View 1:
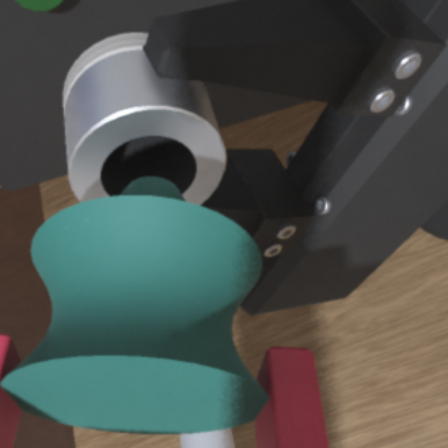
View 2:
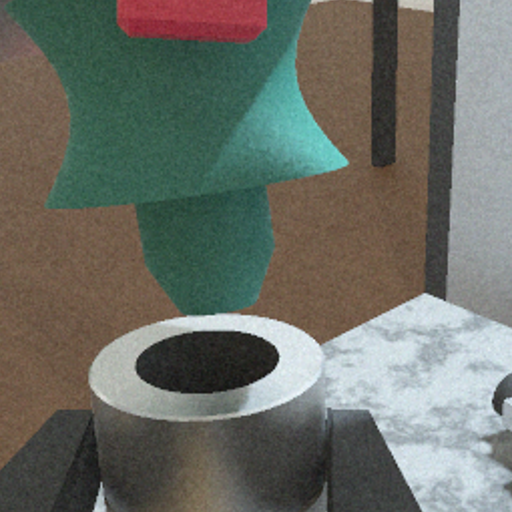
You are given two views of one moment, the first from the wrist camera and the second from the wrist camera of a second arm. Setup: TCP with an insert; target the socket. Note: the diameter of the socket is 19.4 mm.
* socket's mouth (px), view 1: (149, 174)
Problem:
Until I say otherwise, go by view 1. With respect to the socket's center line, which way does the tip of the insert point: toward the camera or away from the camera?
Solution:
toward
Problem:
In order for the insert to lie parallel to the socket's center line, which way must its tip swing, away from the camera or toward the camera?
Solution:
away
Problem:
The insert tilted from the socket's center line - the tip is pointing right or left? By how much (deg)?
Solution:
right, 12 deg
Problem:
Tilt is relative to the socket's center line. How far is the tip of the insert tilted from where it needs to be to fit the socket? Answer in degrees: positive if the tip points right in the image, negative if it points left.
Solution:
+12°
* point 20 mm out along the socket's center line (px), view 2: (197, 217)
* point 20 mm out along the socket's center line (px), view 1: (164, 254)
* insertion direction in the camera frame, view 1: [-0.17, -0.83, 0.53]
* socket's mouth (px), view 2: (207, 359)
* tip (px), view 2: (218, 306)
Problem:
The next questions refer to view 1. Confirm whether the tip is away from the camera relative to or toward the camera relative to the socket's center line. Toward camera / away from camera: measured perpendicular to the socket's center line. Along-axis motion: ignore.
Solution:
toward
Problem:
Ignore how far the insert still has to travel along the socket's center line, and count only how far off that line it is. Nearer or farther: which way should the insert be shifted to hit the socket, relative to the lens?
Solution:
Farther
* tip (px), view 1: (153, 195)
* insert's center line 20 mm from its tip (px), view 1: (145, 287)
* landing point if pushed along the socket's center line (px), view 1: (147, 167)
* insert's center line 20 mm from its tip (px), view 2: (194, 154)
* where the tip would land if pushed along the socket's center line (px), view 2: (222, 356)
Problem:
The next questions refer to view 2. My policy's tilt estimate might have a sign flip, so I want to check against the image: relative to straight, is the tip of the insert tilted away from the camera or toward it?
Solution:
The tip is tilted toward the camera.
